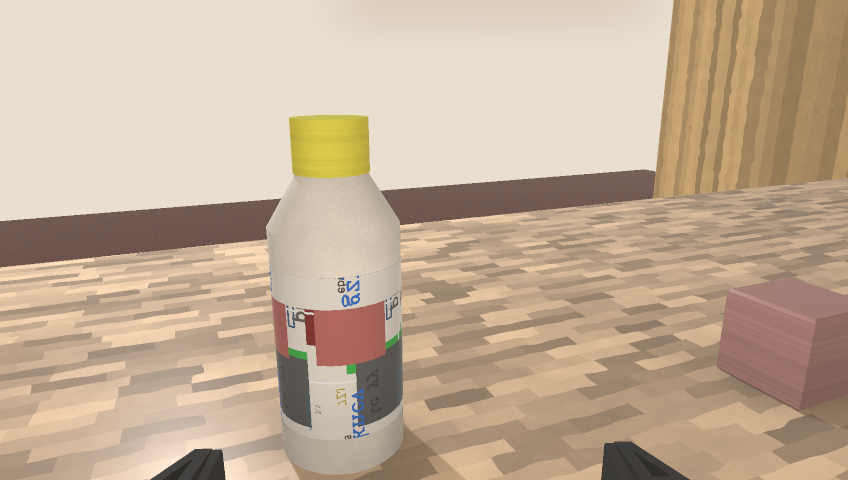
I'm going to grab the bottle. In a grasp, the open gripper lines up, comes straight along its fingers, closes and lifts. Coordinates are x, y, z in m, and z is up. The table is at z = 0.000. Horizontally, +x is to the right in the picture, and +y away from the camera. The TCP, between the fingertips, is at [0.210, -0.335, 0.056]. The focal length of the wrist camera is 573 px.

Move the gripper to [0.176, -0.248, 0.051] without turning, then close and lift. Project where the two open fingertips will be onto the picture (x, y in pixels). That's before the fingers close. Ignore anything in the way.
[214, 332] and [444, 329]

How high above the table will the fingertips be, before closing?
0.051 m

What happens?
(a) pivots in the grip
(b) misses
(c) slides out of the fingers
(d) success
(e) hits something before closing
d

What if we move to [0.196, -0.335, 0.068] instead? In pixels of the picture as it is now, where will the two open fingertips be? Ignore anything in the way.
[160, 427] and [546, 421]

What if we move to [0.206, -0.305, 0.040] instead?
[250, 451] and [551, 446]

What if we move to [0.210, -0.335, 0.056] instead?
[225, 473] and [601, 467]

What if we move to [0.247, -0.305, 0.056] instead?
[395, 402] and [702, 398]

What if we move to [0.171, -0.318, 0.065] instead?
[92, 400] and [434, 395]

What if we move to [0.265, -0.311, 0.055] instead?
[460, 416] and [778, 411]
